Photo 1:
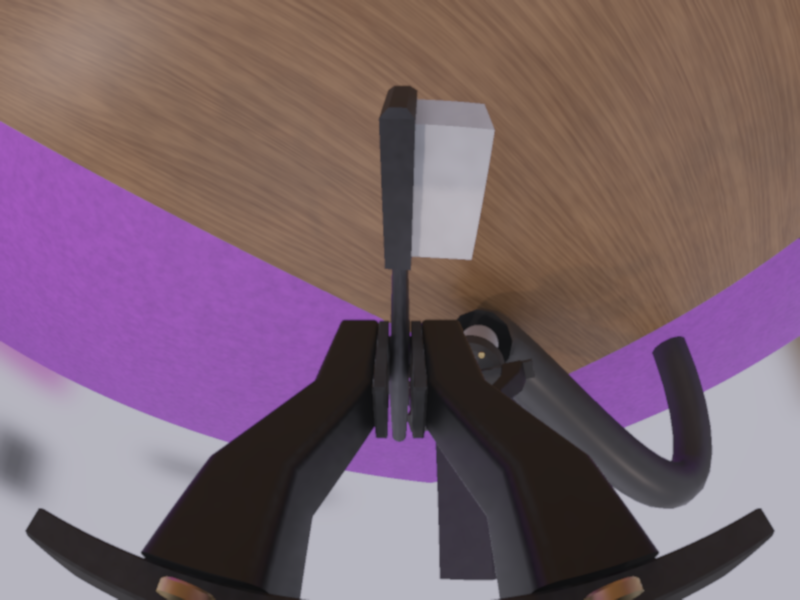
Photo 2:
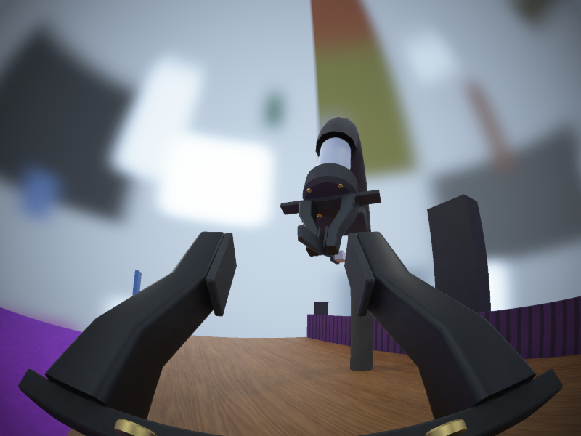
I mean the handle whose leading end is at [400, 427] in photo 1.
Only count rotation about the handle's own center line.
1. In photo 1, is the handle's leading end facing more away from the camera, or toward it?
away

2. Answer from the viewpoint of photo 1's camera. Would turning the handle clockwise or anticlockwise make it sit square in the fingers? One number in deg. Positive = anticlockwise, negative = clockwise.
4
